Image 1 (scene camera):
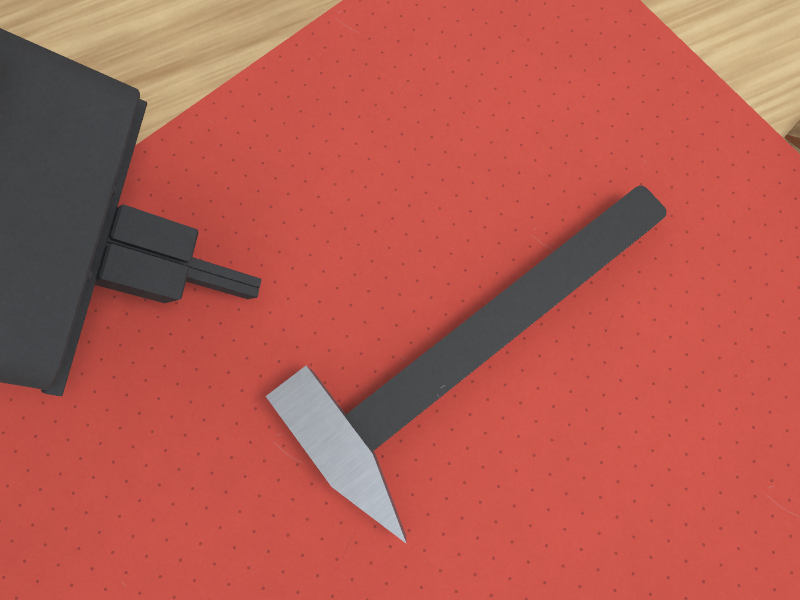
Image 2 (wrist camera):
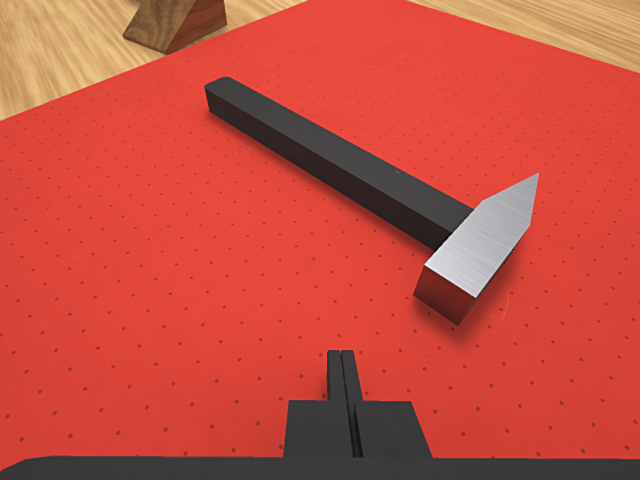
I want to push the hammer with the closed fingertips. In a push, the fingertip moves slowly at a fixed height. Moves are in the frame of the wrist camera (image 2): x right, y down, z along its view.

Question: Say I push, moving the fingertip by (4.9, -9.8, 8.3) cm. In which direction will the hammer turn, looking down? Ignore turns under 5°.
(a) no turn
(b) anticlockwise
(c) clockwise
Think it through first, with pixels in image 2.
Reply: The push goes from (340, 365) to (420, 143).
In image 2, it goes mostly up.
The center of mass is at (457, 232). Projected to the push's height, it's at (455, 237).
The push's line passes left of the center of mass.
Pushing up, left of the center of mass, turns it clockwise.
Answer: c
